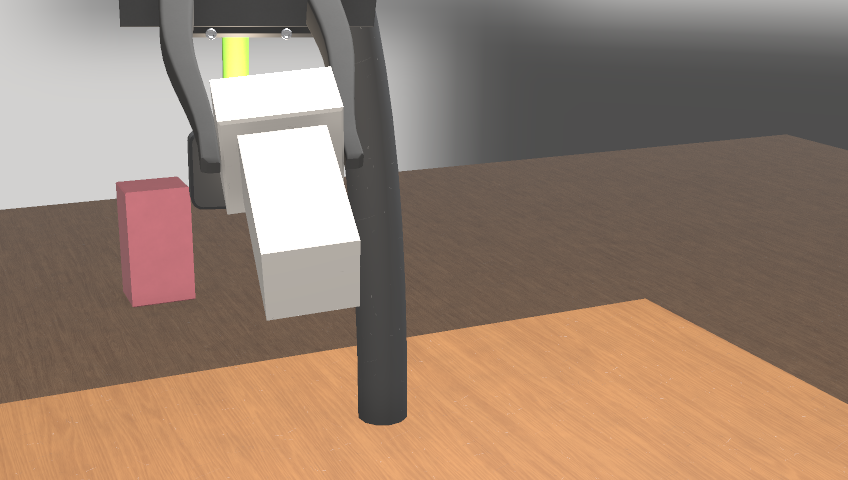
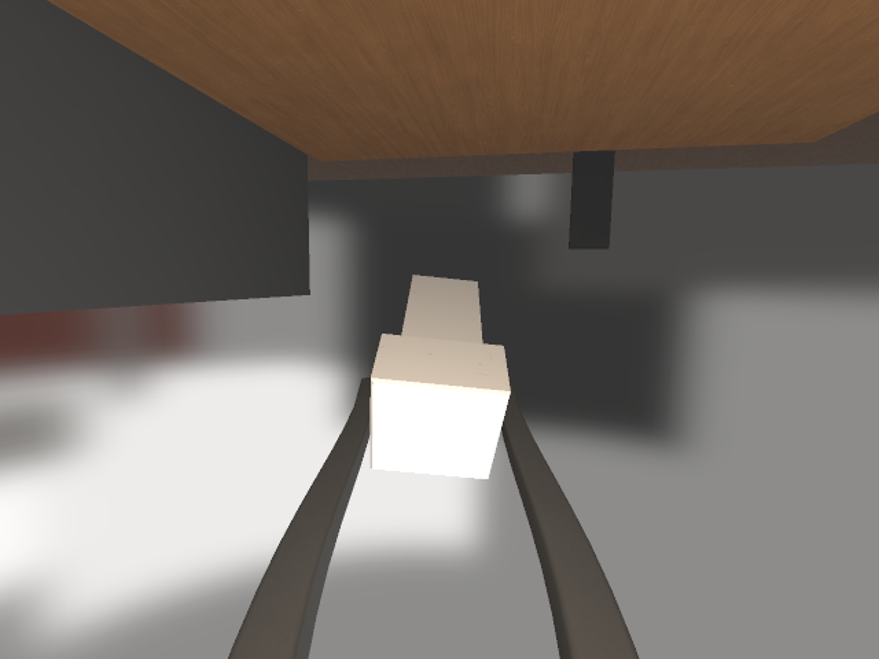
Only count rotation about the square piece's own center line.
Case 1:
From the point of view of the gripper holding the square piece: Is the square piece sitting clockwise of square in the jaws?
Yes
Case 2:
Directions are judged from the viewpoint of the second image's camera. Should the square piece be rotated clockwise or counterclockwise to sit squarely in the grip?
Counterclockwise
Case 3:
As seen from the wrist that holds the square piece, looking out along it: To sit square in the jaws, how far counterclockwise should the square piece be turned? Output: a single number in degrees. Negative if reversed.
6
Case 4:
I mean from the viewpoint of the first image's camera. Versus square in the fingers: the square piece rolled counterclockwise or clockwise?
Counterclockwise
